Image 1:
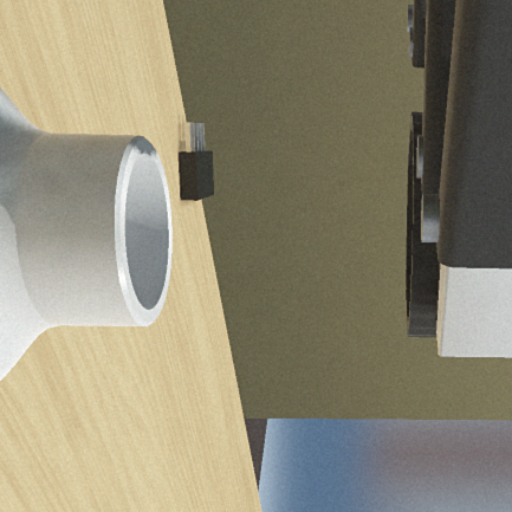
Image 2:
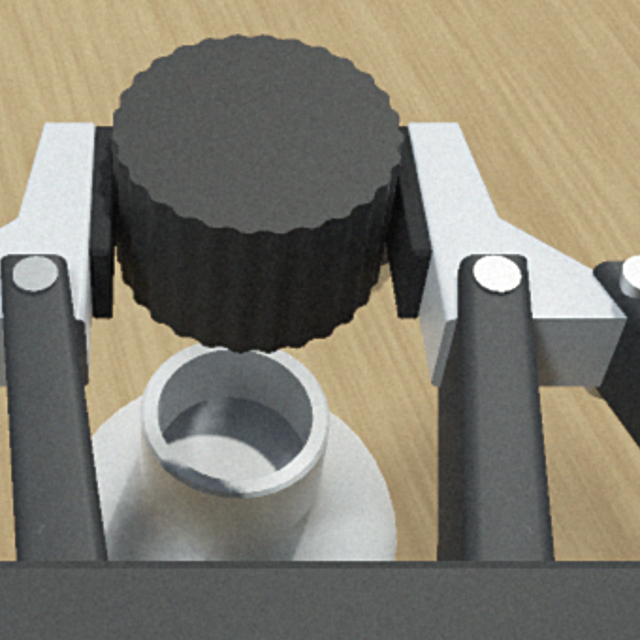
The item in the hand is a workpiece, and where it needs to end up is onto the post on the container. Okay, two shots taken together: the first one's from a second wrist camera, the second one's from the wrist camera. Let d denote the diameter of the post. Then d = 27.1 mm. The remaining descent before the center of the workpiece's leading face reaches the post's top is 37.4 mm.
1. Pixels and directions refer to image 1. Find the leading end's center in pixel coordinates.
(409, 226)

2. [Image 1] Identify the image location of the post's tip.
(148, 232)

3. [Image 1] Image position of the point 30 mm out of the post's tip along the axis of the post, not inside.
(358, 236)

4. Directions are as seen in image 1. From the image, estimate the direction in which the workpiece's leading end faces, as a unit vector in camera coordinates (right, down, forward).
[-1.00, -0.01, -0.06]

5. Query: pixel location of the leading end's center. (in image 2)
(248, 247)

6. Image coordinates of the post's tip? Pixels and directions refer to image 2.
(234, 412)

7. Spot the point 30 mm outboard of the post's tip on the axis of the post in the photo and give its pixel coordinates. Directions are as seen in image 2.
(244, 275)

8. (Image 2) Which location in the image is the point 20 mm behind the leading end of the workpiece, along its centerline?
(256, 127)

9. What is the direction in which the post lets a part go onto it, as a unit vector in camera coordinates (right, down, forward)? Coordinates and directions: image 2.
[0.00, 0.71, 0.70]

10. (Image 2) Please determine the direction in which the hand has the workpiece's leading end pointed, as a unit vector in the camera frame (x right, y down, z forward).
[0.00, 0.71, 0.70]

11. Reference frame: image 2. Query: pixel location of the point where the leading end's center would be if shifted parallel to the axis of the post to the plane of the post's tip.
(235, 423)

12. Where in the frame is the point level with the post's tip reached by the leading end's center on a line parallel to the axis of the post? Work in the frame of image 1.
(146, 221)

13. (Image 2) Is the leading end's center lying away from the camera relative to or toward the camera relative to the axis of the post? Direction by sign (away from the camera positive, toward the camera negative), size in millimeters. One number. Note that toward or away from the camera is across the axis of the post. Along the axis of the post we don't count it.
-2

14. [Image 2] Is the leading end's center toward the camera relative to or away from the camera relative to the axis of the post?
Toward

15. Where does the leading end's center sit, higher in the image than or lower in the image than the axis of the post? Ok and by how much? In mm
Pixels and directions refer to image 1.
Higher, 2 mm

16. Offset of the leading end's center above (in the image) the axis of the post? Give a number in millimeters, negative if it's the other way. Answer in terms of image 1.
2
